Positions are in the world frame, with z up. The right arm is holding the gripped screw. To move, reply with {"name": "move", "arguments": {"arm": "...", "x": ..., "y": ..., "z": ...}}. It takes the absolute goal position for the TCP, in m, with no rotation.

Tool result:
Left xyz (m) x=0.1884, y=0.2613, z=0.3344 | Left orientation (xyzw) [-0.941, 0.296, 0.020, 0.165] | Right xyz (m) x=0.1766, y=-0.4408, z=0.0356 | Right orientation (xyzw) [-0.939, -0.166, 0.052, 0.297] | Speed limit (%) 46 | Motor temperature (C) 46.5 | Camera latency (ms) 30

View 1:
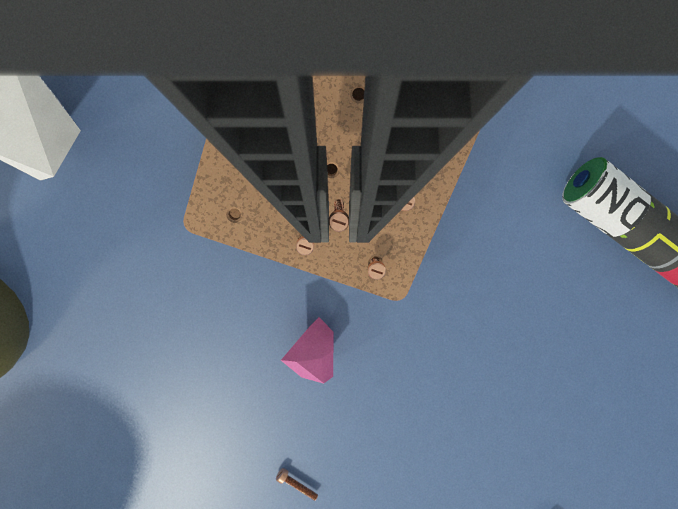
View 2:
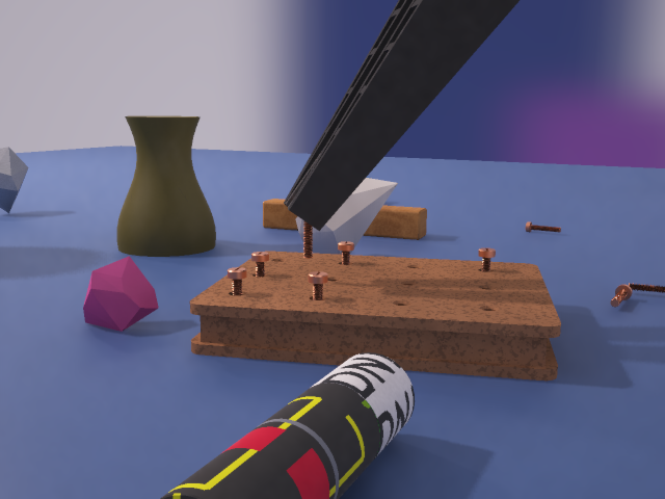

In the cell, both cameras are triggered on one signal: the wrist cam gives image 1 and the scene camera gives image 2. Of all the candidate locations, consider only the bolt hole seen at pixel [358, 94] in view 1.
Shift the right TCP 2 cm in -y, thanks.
{"name": "move", "arguments": {"arm": "right", "x": 0.1766, "y": -0.4608, "z": 0.0356}}
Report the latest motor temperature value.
46.5 C
